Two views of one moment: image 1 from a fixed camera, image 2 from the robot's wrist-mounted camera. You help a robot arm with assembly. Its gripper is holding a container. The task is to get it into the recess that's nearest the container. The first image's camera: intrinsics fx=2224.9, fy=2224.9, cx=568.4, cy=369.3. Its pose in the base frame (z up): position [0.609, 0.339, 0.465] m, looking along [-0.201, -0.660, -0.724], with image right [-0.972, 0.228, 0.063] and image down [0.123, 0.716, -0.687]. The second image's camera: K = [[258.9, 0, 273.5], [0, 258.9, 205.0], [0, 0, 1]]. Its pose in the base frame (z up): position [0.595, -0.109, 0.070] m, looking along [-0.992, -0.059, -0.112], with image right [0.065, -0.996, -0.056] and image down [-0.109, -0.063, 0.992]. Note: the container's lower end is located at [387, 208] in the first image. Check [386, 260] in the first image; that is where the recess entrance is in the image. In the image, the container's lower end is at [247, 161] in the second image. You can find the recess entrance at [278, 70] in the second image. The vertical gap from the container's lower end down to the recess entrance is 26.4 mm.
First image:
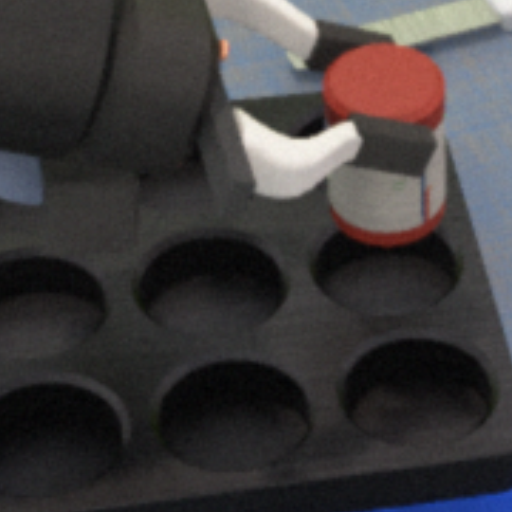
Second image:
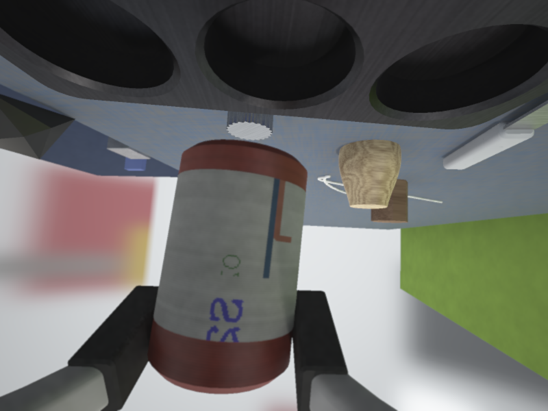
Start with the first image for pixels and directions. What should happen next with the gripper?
Swing the container's rear end 4° farther from the camera, pivoting on its leading end. Move the container 6.9 mm farther from the camera. Then push it straight in.
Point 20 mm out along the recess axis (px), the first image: [386, 208]
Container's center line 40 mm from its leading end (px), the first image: [384, 101]
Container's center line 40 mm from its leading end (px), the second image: [225, 324]
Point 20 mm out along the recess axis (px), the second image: [274, 140]
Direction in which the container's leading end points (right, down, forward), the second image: [0.11, -0.98, 0.15]
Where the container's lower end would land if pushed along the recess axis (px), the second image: [253, 65]
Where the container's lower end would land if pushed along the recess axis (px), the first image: [387, 277]
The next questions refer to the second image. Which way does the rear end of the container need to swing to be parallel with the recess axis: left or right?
Right
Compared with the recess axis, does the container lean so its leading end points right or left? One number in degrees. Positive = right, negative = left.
3
